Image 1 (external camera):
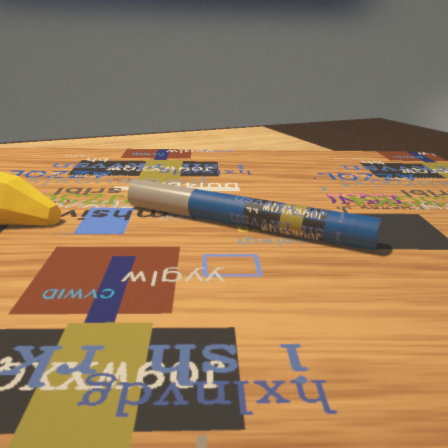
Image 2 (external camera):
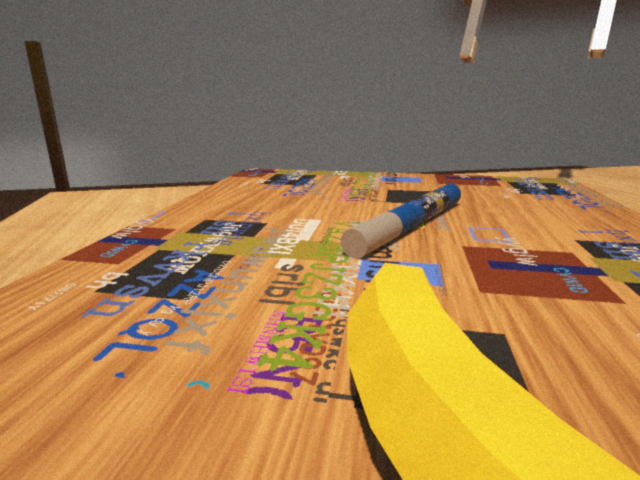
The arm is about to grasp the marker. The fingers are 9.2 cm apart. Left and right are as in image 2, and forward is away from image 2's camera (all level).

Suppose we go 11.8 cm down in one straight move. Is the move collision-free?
No.
